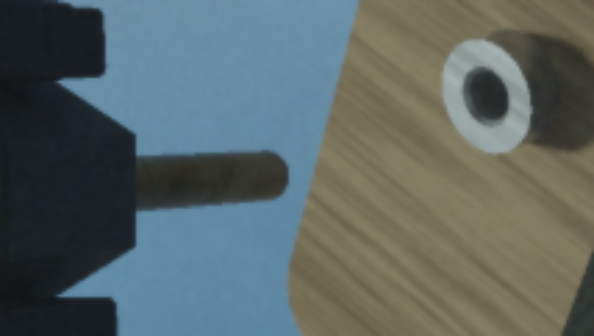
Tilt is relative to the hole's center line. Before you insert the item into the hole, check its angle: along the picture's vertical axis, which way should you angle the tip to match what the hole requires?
Up
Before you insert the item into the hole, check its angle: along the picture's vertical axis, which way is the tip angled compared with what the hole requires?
Down
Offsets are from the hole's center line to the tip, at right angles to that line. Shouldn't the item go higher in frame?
No
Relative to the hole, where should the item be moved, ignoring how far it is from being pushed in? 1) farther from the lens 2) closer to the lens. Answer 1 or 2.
2
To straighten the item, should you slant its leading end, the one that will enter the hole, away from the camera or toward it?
toward
